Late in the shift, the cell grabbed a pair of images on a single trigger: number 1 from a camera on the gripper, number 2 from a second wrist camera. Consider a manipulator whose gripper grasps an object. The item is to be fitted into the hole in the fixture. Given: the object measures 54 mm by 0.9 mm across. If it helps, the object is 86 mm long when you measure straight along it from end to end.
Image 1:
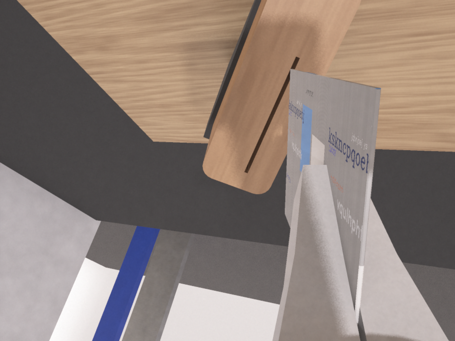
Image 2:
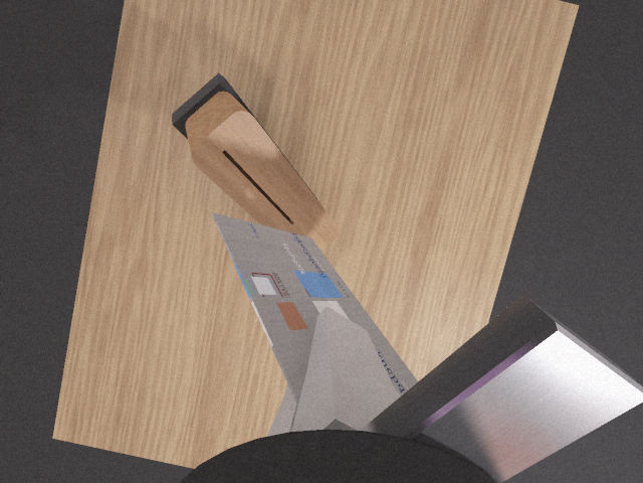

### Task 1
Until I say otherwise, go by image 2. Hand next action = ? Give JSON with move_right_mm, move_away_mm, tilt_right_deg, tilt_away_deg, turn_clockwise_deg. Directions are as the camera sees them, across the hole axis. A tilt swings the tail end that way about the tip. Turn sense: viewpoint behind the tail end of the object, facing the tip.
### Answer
{"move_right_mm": 5.4, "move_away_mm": -2.5, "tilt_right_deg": -3, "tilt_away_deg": -11, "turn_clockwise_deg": 21}
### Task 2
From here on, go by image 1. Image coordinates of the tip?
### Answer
[288, 144]
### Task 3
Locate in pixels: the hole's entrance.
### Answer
[270, 118]
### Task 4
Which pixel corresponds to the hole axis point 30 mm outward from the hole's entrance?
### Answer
[273, 146]
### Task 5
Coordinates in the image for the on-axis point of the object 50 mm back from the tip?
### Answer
[317, 185]
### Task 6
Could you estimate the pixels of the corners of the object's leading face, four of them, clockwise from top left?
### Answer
[290, 73], [292, 73], [287, 210], [284, 210]
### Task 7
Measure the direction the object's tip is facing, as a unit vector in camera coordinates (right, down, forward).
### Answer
[-0.01, -0.27, 0.96]
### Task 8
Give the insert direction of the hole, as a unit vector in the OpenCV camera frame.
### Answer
[0.06, -0.44, 0.90]
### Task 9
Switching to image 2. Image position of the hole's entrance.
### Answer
[263, 192]
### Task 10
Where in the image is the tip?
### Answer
[269, 227]
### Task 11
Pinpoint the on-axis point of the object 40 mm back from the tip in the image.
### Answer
[313, 297]
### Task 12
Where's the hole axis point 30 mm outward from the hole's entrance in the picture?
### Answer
[281, 222]
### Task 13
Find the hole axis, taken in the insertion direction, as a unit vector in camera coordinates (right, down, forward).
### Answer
[-0.41, -0.56, 0.72]
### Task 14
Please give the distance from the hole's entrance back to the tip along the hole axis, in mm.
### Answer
25.6 mm
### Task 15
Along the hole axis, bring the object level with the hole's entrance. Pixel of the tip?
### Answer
[255, 201]
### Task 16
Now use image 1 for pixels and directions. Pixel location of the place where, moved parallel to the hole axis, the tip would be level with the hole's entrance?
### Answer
[284, 121]
